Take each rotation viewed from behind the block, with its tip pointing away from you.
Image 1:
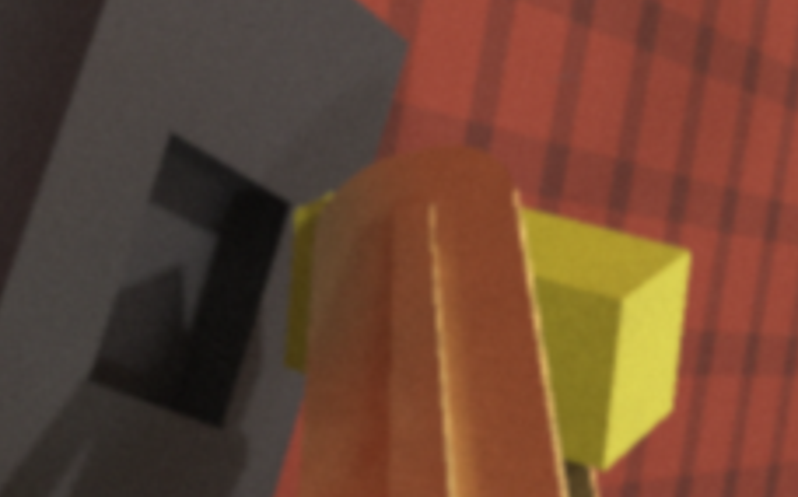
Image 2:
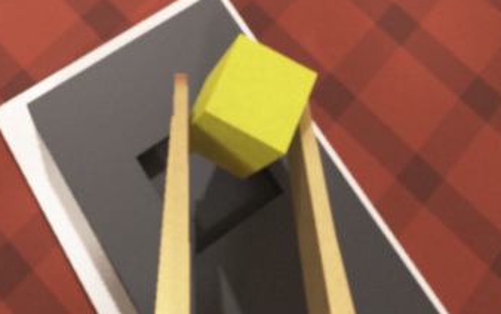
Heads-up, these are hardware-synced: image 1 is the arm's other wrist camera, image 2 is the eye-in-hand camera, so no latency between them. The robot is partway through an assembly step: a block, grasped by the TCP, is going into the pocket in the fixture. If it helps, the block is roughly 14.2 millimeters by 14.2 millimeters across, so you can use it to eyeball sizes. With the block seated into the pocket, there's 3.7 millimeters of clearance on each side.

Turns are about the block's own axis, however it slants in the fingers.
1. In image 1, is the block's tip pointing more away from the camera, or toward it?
away
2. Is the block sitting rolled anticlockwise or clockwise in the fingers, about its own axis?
clockwise
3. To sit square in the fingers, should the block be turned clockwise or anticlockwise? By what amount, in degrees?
anticlockwise, 26°
